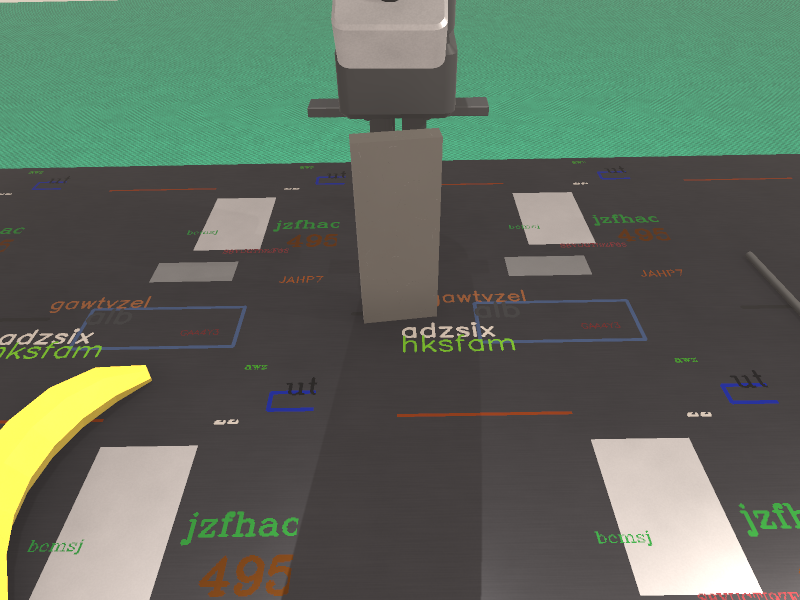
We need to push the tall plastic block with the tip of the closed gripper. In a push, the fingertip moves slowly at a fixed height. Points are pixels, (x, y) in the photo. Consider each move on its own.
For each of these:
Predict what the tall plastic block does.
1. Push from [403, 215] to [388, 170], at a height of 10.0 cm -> It starts to tip over.
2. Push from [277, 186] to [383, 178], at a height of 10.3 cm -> It starts to tip over.
